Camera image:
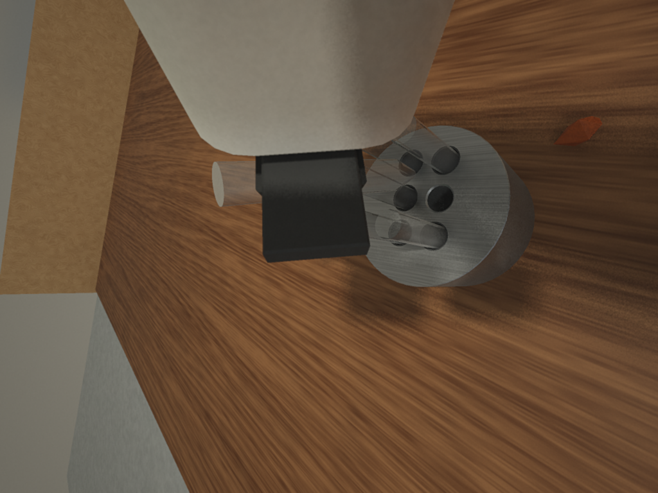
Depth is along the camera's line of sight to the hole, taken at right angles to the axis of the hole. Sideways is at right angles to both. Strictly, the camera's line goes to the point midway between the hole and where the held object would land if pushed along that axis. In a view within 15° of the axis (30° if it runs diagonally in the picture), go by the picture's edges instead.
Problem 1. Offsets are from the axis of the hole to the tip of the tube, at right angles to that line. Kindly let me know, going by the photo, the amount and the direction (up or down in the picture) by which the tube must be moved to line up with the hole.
Down, 5 mm
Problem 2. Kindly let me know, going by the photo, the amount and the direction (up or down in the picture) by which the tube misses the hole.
Up, 5 mm
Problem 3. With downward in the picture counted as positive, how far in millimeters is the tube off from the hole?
-5 mm
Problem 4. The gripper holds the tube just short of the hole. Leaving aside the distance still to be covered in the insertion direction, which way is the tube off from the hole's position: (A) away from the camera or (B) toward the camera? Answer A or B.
B
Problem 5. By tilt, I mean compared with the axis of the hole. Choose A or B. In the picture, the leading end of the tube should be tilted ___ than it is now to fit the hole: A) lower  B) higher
A
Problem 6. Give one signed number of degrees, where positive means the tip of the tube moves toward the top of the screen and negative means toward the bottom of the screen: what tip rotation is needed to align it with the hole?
-20
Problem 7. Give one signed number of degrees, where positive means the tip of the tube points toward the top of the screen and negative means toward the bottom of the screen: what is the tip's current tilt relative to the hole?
20
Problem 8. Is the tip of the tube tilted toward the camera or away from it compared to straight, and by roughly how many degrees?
Toward the camera, 6°
